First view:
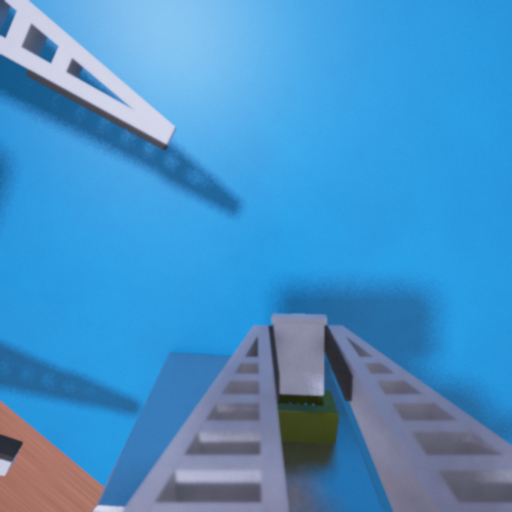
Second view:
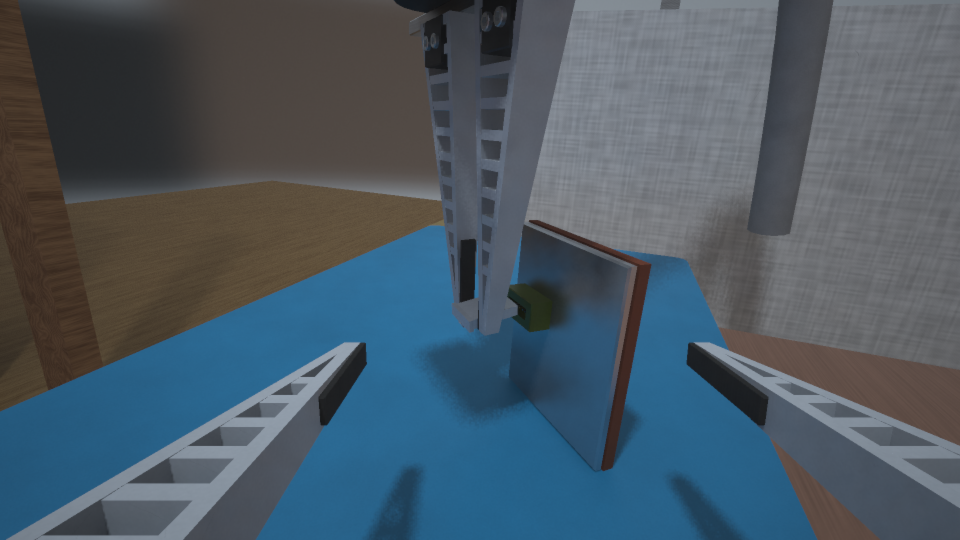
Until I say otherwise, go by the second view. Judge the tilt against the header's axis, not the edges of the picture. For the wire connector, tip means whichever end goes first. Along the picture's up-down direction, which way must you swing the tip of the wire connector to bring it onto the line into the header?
Downward
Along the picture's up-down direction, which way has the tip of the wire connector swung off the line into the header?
Upward
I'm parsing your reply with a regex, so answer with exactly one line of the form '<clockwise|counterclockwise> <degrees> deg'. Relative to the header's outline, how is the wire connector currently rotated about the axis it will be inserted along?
clockwise 6 deg
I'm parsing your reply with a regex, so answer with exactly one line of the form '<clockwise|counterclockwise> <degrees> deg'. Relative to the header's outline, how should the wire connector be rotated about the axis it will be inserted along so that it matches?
counterclockwise 6 deg
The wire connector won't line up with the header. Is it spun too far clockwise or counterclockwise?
It's spun 6° too far clockwise.
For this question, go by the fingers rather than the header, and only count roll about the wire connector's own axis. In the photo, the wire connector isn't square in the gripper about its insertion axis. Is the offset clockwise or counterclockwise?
Clockwise
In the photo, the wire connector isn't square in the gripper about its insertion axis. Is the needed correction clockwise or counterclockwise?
Counterclockwise
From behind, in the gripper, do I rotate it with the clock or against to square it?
against
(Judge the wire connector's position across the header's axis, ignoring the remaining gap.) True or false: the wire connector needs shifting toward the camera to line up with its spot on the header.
False
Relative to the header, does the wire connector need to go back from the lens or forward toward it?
Back from the lens, 2.3 mm.
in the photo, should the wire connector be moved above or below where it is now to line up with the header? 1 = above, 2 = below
2
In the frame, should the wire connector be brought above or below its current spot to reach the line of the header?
Below
